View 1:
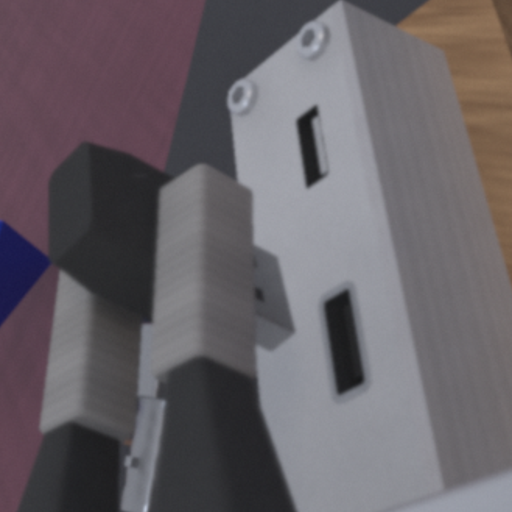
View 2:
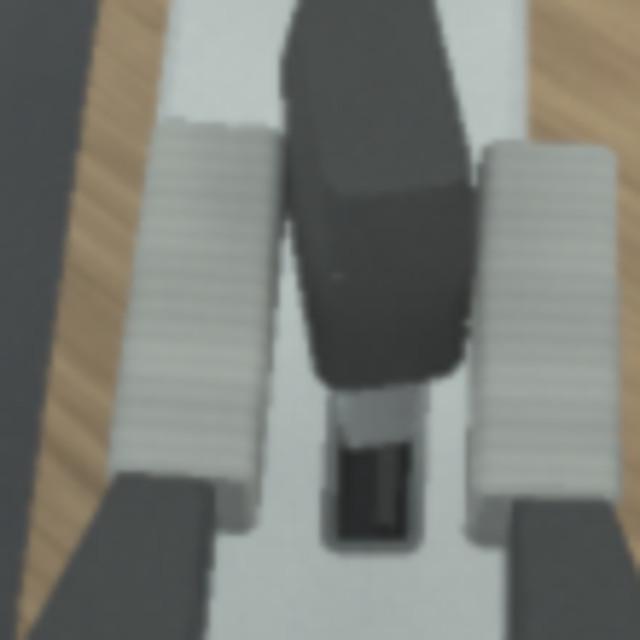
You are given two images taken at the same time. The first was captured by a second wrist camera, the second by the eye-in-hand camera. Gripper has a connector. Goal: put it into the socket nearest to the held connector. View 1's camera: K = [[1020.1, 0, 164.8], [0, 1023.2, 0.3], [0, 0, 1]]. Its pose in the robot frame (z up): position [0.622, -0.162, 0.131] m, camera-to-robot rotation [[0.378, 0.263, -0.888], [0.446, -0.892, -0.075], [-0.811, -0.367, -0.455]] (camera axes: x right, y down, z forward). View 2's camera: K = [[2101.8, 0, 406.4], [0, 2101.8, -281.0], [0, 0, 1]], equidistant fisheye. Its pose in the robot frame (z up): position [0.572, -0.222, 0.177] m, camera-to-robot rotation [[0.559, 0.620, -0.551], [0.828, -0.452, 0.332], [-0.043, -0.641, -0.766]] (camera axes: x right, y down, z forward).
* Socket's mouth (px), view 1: (343, 341)
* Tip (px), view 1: (275, 303)
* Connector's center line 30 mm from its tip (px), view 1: (84, 207)
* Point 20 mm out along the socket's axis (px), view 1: (221, 304)
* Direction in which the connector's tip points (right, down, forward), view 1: [0.76, 0.49, 0.43]
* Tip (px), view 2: (365, 365)
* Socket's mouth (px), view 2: (375, 456)
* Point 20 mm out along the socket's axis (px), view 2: (356, 347)
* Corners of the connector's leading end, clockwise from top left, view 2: (317, 292), (384, 283), (415, 440), (346, 450)
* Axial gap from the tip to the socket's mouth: 11.1 mm
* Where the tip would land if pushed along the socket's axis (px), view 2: (375, 424)
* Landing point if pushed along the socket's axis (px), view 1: (339, 323)
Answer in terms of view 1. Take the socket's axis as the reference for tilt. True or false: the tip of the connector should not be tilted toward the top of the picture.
False
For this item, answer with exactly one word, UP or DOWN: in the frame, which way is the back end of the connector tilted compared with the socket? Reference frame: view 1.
UP
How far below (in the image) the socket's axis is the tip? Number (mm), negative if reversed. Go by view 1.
-2.0
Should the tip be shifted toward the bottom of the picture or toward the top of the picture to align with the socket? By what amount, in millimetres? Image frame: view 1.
Down, 2.0 mm
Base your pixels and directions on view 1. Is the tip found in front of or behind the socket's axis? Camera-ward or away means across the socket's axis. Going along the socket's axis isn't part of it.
Behind
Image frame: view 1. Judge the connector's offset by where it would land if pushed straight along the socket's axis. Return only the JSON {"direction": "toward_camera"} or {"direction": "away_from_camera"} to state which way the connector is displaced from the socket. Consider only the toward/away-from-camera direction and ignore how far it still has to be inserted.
{"direction": "away_from_camera"}
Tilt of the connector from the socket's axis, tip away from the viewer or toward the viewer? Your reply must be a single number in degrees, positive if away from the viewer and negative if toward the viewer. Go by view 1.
+1
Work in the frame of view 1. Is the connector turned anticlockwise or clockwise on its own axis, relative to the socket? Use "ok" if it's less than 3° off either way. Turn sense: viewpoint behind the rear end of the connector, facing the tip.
Anticlockwise
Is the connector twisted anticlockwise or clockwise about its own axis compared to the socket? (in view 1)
Anticlockwise
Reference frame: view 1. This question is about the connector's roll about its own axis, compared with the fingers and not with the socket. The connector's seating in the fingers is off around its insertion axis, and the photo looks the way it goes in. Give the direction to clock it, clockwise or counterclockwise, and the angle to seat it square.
clockwise, 12°
